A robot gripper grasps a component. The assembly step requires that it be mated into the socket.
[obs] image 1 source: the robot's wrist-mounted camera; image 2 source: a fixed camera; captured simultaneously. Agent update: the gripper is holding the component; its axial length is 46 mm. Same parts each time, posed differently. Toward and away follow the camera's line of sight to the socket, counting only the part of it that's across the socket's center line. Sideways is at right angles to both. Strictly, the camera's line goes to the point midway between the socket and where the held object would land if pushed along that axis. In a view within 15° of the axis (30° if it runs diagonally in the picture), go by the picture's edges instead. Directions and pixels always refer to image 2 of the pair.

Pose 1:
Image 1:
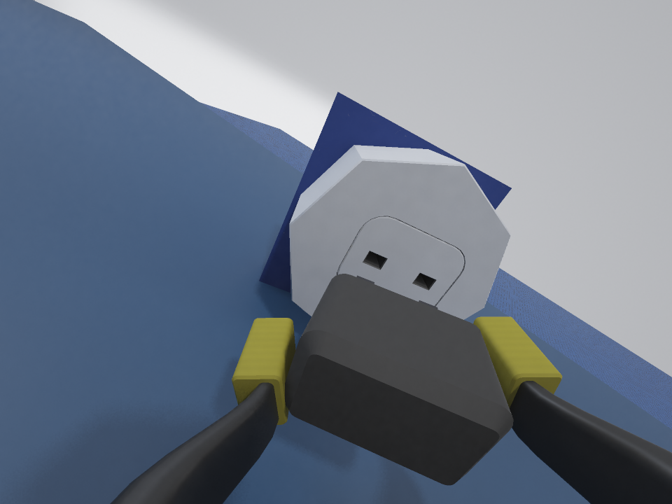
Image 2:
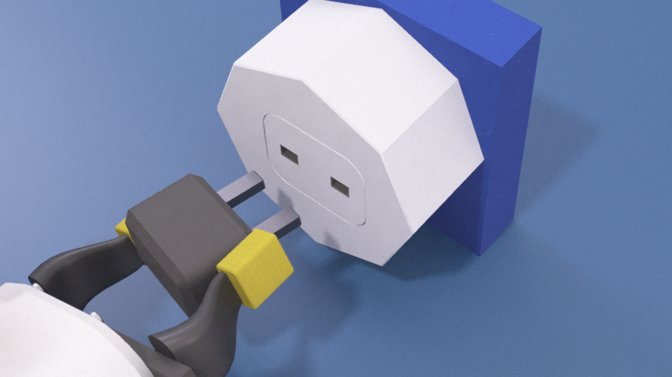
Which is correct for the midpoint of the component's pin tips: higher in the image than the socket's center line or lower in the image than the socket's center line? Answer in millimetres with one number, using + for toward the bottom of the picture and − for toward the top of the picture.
-2.0

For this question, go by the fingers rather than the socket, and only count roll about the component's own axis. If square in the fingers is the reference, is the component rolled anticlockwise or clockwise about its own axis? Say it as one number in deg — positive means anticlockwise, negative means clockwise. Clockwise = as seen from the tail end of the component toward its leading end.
-18

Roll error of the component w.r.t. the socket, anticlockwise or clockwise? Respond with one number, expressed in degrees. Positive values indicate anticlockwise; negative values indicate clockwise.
9

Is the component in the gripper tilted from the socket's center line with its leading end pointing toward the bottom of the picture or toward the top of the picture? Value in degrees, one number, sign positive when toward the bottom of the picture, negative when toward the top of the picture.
11

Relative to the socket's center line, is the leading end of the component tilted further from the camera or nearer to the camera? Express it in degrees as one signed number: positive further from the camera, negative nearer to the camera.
-9
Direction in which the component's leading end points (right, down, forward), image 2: [0.81, -0.50, 0.30]

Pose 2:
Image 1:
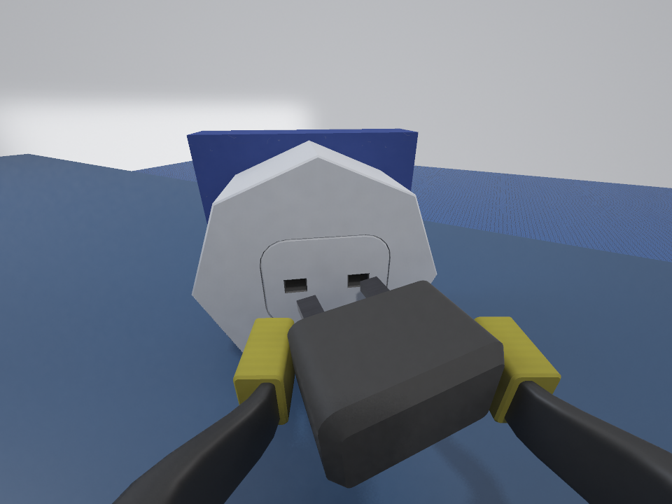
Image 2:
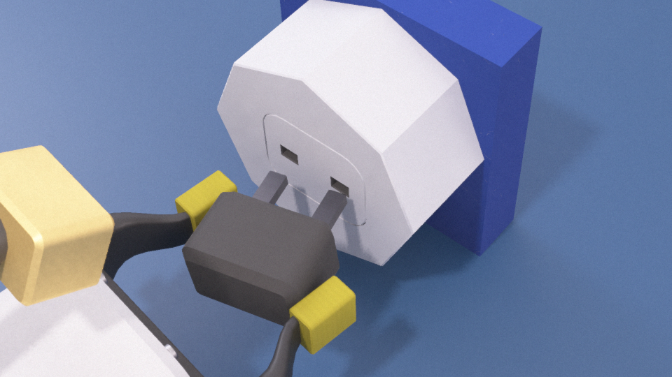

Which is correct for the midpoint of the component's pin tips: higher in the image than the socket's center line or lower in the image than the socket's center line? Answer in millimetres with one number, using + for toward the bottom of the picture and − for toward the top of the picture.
2.4

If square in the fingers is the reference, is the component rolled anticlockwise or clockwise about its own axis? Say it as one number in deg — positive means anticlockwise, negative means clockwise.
4

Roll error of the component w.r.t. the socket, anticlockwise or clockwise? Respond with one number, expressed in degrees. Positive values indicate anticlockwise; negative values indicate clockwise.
5

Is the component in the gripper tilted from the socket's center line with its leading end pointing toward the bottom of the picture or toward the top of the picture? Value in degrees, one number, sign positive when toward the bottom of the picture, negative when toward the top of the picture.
-12

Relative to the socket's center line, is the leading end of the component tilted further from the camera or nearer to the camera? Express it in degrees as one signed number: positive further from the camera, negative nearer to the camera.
6
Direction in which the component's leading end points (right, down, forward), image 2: [0.45, -0.72, 0.52]

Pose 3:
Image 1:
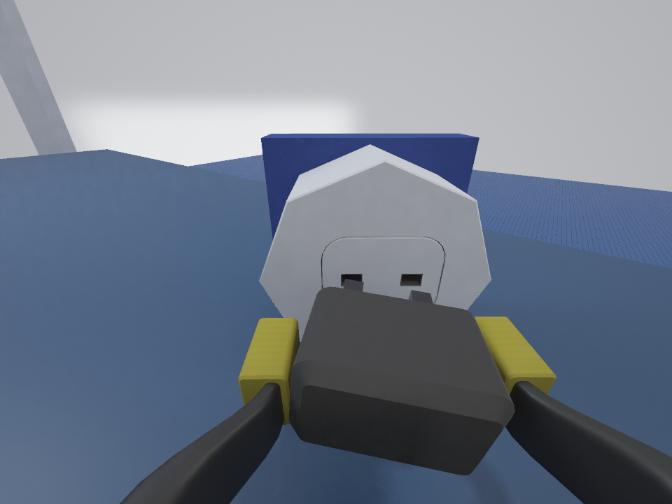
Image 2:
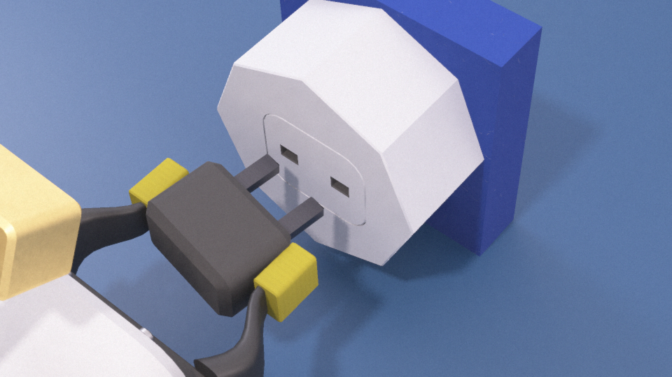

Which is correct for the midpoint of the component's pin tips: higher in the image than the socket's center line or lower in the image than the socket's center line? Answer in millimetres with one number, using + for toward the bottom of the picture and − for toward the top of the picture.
-1.0

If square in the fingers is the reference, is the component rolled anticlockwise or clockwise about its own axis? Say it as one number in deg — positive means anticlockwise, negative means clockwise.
-6

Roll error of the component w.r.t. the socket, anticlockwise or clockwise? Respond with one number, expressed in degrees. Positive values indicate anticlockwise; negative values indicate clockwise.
-6

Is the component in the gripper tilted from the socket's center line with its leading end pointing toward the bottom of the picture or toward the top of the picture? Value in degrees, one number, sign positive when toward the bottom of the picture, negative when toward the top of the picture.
7

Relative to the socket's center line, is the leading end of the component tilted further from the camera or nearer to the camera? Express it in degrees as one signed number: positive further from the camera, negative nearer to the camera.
-5
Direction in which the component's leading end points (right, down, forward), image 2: [0.75, -0.55, 0.38]

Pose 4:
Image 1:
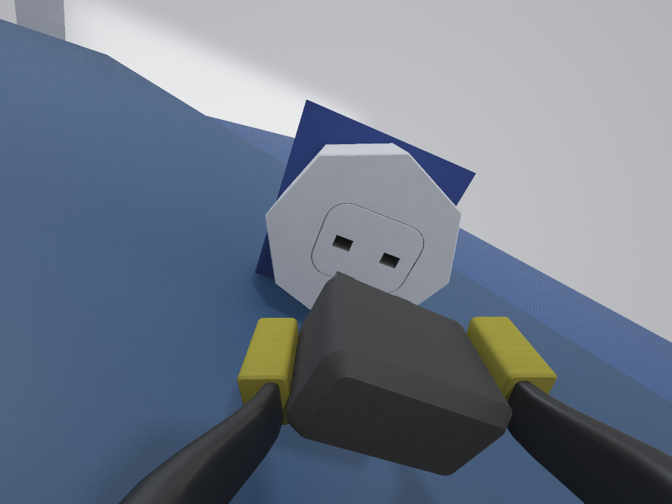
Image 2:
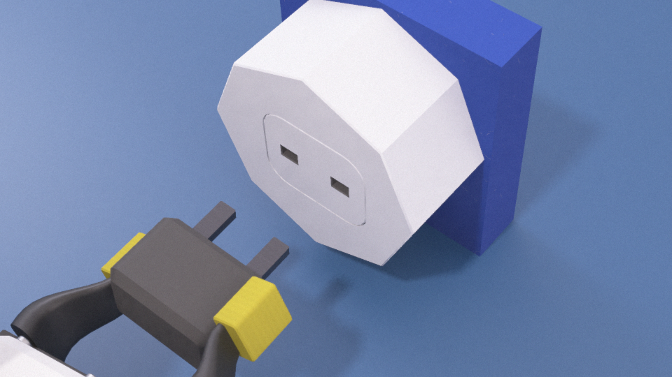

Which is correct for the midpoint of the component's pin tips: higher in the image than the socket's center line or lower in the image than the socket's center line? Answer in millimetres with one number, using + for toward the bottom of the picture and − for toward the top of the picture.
0.1

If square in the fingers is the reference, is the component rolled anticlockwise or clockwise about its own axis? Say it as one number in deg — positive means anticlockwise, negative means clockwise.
-26

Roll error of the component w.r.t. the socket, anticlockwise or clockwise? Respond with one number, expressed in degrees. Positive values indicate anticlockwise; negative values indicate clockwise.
-5

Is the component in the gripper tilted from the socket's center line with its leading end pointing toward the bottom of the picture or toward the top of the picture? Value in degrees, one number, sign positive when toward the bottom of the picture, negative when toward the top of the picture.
-2

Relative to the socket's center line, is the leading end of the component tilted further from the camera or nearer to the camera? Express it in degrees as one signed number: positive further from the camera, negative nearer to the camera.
1
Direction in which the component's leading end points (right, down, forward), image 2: [0.61, -0.64, 0.47]

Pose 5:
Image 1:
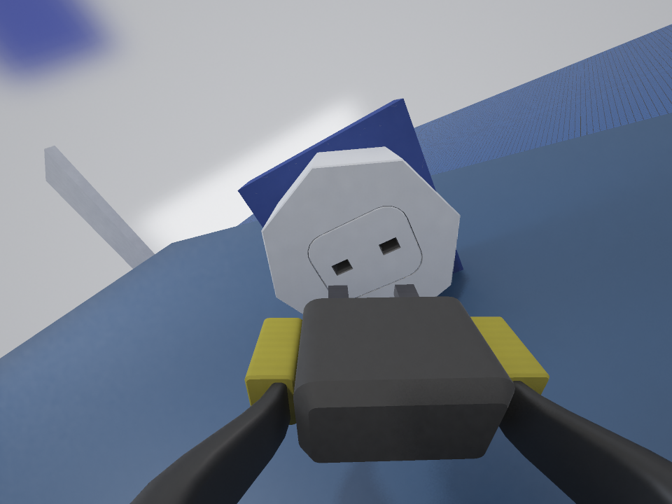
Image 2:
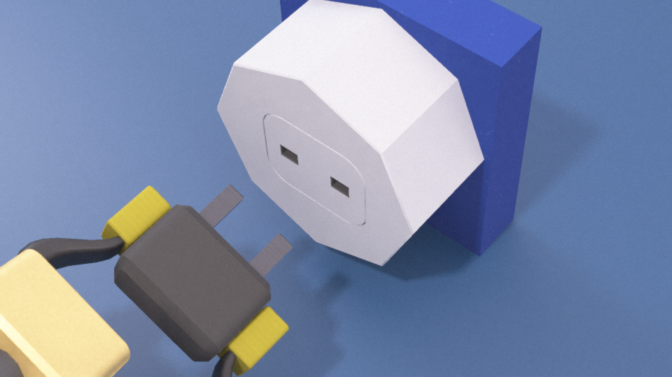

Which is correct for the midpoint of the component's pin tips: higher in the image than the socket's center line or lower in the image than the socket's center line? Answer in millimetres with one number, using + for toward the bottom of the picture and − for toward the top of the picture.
-1.1

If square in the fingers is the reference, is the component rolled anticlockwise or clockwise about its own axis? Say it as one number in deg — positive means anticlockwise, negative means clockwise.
0

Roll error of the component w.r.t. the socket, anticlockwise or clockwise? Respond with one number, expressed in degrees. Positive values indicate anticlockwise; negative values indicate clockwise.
-27

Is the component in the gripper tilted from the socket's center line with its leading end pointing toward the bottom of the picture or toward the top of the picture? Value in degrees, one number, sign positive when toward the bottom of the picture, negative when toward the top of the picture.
-1

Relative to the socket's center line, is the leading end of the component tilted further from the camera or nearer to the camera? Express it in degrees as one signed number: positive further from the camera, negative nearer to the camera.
-2
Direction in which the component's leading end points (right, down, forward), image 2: [0.64, -0.64, 0.42]
